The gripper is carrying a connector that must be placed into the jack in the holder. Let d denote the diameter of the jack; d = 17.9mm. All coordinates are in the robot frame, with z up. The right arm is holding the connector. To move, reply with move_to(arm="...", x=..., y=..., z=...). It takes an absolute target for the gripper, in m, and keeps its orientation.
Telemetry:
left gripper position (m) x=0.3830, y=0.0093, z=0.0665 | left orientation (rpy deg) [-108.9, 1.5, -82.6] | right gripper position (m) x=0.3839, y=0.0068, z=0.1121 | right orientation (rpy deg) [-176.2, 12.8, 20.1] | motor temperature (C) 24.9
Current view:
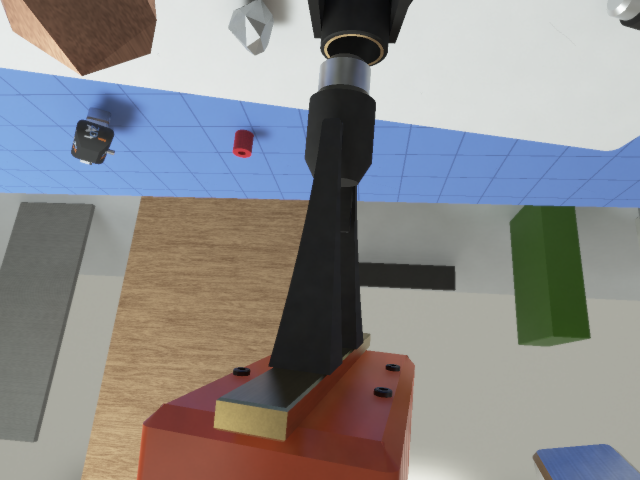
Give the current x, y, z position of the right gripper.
x=0.3839, y=0.0068, z=0.1121

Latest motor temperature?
24.9 C
